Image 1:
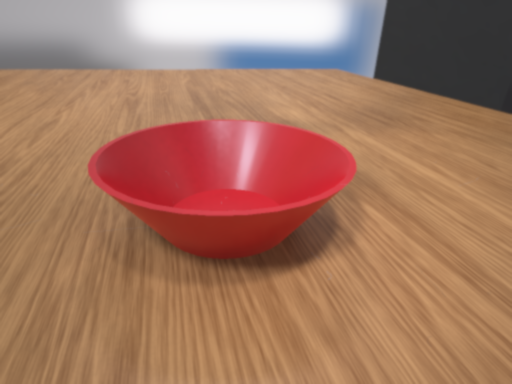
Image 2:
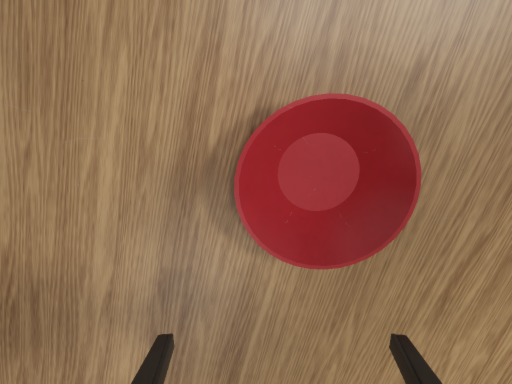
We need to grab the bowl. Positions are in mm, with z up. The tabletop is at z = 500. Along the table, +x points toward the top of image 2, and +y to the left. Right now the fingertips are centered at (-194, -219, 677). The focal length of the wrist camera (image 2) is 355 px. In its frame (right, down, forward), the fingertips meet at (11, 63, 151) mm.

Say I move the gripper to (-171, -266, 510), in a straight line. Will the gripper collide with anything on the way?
Yes

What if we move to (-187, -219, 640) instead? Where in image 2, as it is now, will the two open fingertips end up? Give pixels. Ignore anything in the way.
(189, 277) and (367, 277)

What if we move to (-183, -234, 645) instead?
(216, 275) and (400, 275)
